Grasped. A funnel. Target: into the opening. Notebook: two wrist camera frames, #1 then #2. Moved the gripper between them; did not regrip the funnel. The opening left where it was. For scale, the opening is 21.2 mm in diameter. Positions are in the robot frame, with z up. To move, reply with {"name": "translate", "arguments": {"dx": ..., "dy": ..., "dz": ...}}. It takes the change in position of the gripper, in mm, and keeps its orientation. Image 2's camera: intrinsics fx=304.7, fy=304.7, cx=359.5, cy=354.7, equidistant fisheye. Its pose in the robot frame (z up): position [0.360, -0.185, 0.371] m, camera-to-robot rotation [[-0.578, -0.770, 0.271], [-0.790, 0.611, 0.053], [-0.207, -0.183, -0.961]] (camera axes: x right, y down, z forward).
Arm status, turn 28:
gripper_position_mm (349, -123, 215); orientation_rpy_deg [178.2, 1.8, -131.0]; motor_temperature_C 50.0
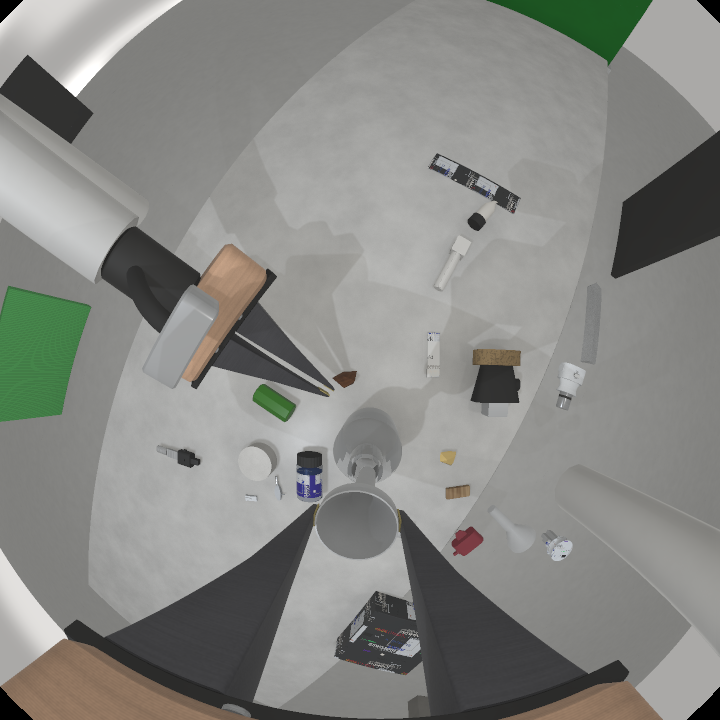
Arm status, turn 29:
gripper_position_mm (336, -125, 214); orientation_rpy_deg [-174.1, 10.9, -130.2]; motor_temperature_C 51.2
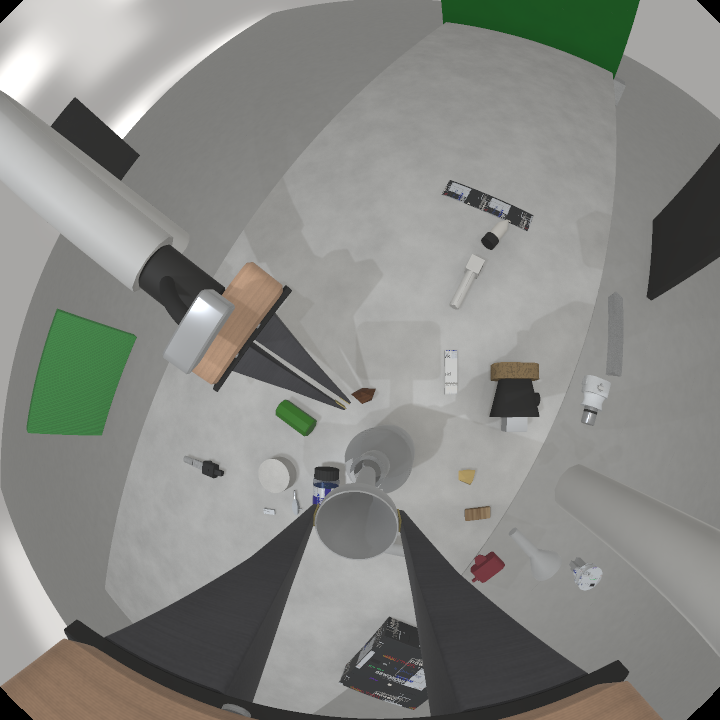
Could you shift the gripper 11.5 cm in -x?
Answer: {"name": "translate", "arguments": {"dx": -115, "dy": 0, "dz": 0}}
